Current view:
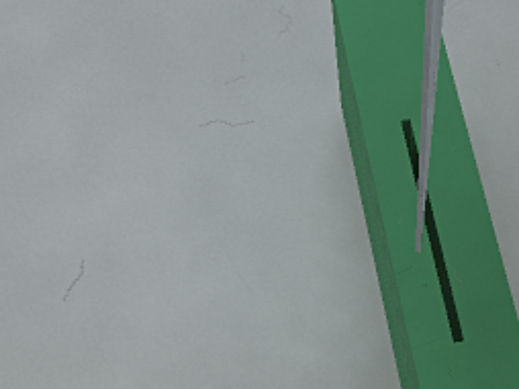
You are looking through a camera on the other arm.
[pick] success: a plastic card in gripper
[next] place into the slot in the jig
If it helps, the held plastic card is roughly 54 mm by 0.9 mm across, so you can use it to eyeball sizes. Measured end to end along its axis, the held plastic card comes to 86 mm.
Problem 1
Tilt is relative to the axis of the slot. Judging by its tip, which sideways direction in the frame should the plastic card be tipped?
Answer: Right
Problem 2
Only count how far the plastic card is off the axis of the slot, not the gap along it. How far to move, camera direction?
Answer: 5 mm toward the camera.
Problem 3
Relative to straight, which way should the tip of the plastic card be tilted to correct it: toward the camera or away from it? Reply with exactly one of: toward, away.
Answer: toward
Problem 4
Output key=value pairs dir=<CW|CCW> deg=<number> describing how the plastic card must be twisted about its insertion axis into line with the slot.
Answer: dir=CCW deg=15
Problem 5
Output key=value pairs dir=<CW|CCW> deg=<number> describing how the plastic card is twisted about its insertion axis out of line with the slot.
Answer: dir=CW deg=15
